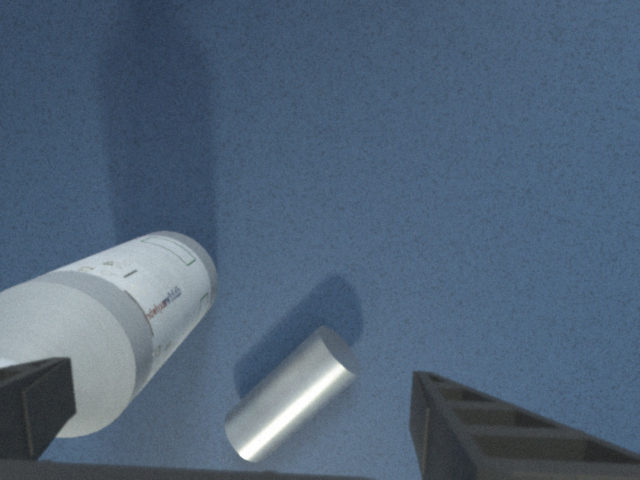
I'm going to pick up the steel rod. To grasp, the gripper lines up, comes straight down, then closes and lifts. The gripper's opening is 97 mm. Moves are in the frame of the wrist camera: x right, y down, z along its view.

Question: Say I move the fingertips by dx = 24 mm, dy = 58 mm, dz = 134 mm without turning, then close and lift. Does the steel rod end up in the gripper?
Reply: No.

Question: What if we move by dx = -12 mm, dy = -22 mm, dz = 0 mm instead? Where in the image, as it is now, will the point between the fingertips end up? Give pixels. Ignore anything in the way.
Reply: [198, 315]

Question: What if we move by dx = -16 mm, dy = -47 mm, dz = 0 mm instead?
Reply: [184, 229]

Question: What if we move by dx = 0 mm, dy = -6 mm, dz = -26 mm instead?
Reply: [216, 409]

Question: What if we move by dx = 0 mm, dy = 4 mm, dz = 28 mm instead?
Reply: [255, 374]

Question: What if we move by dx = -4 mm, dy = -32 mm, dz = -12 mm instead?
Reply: [214, 283]

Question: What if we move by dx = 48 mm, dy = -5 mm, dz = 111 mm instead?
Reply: [365, 309]

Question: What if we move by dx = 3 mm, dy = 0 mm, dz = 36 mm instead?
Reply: [266, 356]

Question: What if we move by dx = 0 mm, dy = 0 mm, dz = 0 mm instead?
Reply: [240, 393]
